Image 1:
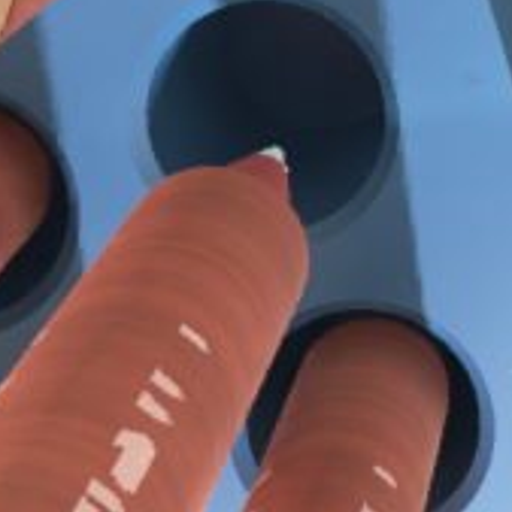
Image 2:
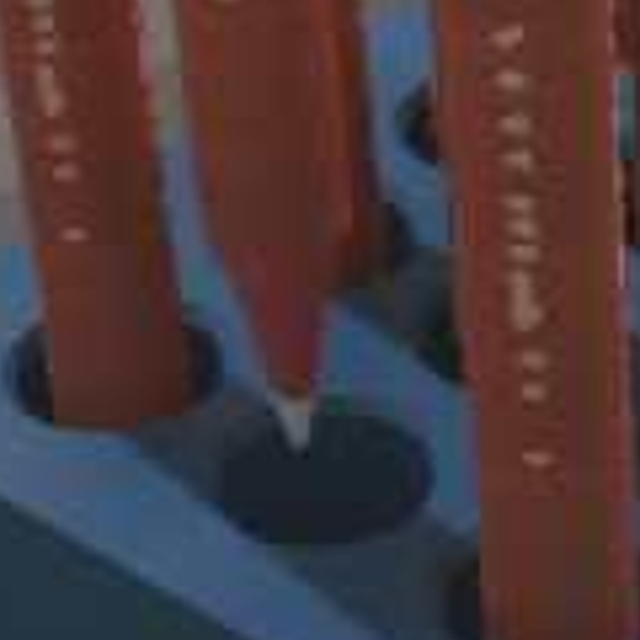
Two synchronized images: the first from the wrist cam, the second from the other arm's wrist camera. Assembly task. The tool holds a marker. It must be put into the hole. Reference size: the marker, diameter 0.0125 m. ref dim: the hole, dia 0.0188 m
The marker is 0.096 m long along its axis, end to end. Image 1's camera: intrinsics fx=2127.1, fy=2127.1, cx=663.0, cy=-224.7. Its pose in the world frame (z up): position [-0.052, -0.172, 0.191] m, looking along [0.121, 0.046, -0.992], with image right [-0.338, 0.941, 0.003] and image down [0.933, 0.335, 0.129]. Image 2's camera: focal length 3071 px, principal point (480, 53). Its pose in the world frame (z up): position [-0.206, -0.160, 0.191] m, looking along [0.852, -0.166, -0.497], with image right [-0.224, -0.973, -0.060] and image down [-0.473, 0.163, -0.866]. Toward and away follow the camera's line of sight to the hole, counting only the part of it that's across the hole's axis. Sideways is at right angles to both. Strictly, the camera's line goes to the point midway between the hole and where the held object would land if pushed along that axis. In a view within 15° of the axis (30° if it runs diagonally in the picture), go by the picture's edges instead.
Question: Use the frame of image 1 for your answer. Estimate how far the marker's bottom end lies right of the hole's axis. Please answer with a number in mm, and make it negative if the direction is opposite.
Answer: 2.1
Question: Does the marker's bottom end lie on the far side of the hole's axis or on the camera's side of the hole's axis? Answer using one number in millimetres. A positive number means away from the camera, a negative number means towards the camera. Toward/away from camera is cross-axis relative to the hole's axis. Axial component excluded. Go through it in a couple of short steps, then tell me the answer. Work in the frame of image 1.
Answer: Image 1: leading end at (275, 155), hole at (263, 121)
Image 2: leading end at (299, 442), hole at (326, 467)
Let g be the gap along the axis, d the offset away from image 1's camera, and s the offset to the right in image 1
s ≈ 2.1 mm
In image 1 it looks 1.6 mm out along the axis: 0.33 g + 0.94 d - 0.02 s = 1.6
In image 2 it looks 2.4 mm out along the axis: 0.8 g + 0.6 d + 0.05 s = 2.4
Solving: g = 2.1 mm, d = 1.0 mm
Final answer: 1.0
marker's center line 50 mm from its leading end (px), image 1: (105, 442)
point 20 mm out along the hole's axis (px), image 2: (305, 272)
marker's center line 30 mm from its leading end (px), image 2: (267, 141)
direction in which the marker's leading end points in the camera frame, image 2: [0.06, 0.87, 0.50]
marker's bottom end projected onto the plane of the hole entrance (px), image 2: (302, 461)
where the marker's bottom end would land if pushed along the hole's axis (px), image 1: (280, 146)
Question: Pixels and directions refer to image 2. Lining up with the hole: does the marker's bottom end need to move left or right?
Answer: right
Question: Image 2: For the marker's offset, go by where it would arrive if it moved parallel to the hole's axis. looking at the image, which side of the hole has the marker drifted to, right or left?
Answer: left
